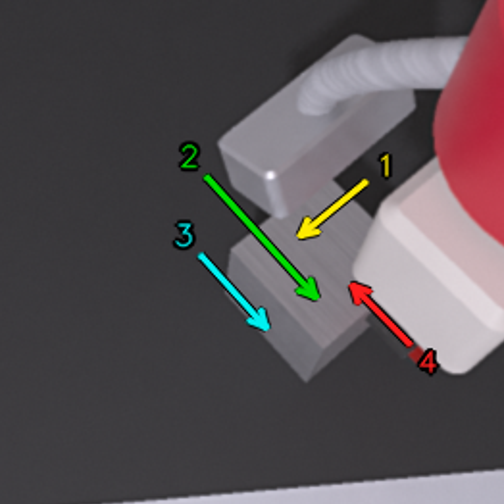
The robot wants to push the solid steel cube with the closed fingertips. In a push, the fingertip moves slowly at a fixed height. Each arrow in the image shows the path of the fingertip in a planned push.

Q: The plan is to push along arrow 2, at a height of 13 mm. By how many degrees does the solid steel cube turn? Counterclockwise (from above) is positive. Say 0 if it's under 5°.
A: 0
